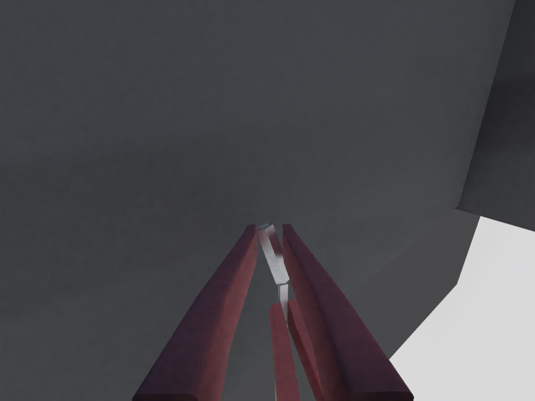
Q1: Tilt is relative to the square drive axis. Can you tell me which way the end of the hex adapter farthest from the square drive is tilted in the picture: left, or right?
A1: Left
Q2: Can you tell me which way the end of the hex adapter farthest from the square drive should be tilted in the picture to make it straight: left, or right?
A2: Right
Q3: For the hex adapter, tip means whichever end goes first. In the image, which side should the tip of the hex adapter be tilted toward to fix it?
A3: Left
